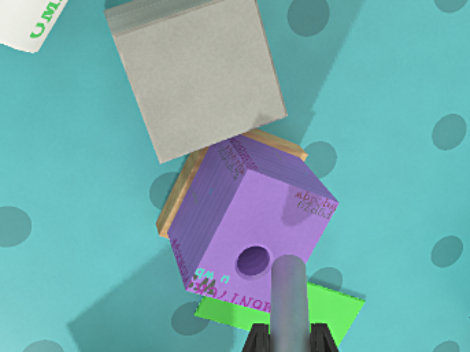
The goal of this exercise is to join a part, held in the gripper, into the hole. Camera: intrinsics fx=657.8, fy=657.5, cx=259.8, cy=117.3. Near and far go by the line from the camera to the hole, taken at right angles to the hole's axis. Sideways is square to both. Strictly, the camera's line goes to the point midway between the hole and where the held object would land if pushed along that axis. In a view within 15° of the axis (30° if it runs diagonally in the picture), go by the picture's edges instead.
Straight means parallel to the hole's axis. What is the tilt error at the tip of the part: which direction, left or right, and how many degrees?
Right, 16°
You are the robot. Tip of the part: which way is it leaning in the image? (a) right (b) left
a
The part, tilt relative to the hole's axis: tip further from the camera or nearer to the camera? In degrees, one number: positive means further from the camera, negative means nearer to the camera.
+8
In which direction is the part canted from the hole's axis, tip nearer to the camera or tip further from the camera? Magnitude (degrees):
8 degrees further
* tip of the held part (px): [288, 269]
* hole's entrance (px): [254, 262]
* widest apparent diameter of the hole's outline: 35 px
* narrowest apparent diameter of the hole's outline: 28 px
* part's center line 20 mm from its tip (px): [289, 314]
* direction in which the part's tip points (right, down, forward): [0.03, -0.34, 0.94]
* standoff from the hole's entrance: 9 mm
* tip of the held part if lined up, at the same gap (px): [263, 279]
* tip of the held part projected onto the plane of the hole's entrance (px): [278, 253]
